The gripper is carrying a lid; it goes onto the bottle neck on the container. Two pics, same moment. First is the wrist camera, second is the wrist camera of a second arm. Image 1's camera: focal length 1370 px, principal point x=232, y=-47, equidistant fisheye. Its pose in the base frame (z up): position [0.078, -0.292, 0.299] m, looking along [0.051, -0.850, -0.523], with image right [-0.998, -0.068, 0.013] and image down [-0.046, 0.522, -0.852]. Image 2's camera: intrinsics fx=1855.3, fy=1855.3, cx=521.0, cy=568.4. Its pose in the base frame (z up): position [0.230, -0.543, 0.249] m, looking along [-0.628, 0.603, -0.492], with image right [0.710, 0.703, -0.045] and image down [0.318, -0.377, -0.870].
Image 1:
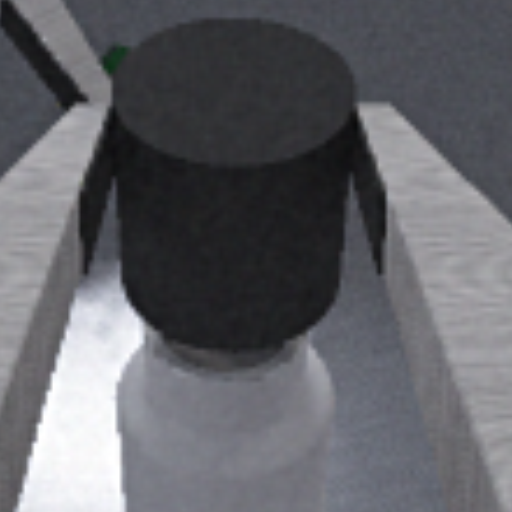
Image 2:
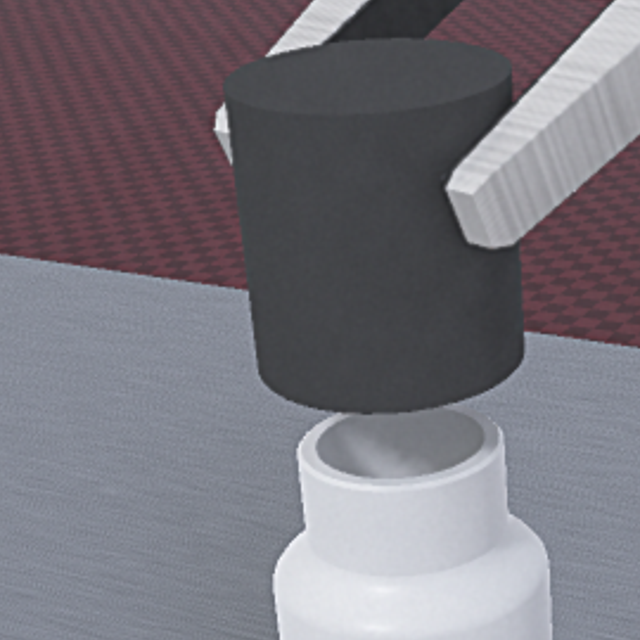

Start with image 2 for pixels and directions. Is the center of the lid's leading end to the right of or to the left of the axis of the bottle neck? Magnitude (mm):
0 mm
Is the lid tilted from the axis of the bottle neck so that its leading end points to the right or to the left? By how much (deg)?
0 degrees
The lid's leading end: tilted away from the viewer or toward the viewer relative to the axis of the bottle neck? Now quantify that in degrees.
0 degrees
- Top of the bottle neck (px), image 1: x=225, y=320
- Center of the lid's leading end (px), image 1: x=230, y=272
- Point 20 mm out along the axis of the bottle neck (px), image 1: x=227, y=214
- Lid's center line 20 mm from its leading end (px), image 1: x=232, y=158
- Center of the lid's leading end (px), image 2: x=392, y=359
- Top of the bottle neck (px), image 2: x=400, y=440
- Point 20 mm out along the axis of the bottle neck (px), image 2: x=385, y=271
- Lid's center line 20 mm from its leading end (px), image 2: x=376, y=181
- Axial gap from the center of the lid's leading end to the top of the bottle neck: 10 mm
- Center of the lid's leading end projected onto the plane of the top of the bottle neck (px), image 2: x=398, y=438
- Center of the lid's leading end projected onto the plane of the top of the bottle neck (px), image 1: x=229, y=321
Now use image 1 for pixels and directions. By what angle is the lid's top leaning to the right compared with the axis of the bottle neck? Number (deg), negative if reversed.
0
